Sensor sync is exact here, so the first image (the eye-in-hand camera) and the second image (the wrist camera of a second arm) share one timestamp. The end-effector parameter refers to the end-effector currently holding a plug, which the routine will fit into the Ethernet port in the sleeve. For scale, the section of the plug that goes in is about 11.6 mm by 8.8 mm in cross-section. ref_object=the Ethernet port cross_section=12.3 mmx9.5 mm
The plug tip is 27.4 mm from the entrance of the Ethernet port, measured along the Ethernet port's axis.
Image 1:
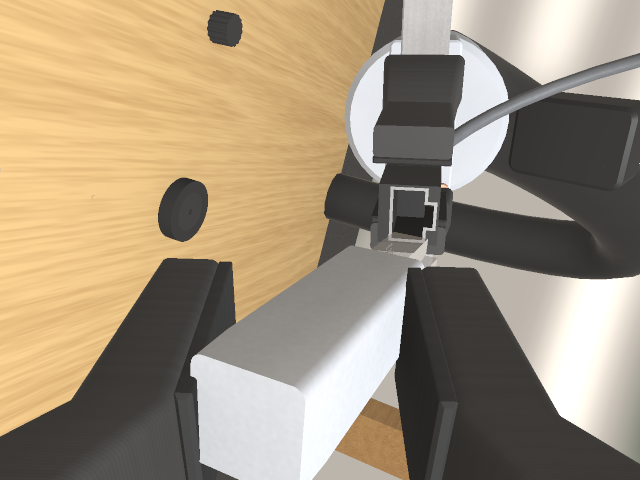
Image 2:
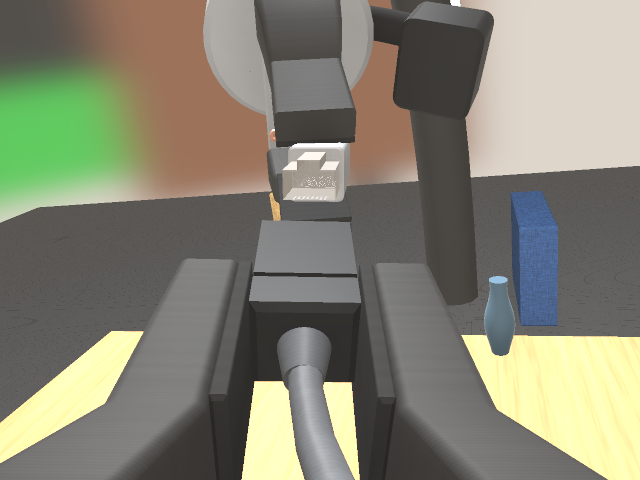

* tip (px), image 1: (407, 263)
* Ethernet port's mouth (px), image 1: (408, 215)
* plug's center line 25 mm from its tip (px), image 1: (358, 312)
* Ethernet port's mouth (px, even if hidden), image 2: (305, 257)
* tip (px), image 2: (308, 185)
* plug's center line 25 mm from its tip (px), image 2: (319, 168)
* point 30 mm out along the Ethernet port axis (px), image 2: (305, 187)
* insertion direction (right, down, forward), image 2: [0.02, 0.49, -0.87]
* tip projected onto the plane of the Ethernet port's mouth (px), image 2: (308, 249)
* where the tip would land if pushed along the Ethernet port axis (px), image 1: (414, 213)
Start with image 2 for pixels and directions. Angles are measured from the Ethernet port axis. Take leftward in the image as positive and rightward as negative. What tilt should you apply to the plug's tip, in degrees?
-7°
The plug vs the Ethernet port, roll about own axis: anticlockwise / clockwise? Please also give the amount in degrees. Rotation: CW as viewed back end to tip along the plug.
3 deg clockwise
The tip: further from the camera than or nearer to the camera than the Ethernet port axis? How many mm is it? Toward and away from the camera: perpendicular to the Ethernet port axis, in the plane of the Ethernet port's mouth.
2 mm nearer
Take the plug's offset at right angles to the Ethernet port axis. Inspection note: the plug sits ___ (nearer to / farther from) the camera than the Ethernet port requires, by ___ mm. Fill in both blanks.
Nearer to, 2 mm
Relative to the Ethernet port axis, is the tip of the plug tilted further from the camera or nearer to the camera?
nearer
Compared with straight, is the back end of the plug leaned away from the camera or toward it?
Away from the camera
